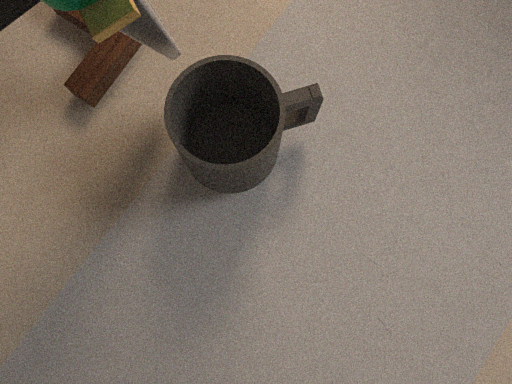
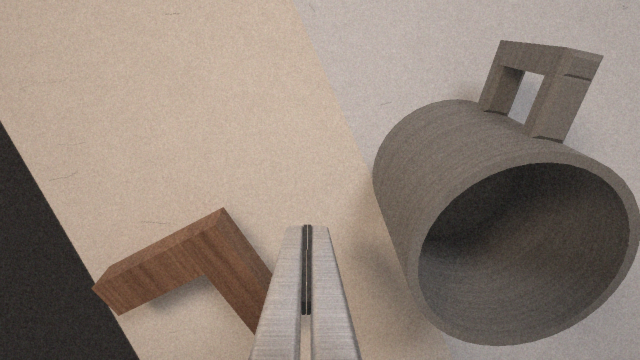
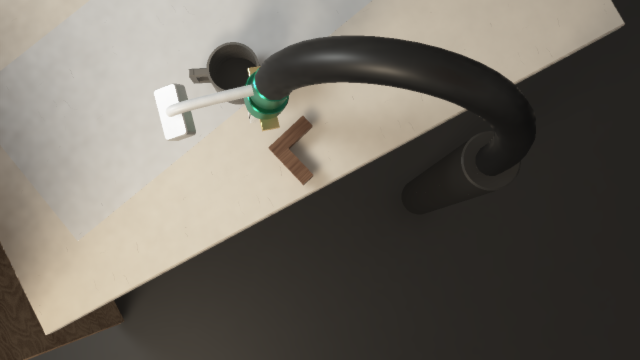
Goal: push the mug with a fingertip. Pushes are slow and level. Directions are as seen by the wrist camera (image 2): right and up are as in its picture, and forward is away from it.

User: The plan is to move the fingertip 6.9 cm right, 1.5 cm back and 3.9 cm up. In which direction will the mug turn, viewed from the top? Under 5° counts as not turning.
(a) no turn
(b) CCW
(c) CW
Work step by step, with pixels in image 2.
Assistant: The push goes from (307, 230) to (492, 130).
In image 2, it goes mostly right.
The center of mass is at (474, 188). Projected to the push's height, it's at (487, 201).
The push's line passes above the center of mass.
Pushing right, above the center of mass, turns it clockwise.
Answer: c
